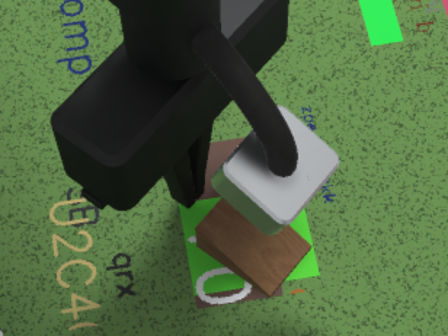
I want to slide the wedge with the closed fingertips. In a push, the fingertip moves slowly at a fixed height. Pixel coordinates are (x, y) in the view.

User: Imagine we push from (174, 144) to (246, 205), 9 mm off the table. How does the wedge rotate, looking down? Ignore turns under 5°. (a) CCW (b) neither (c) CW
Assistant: c
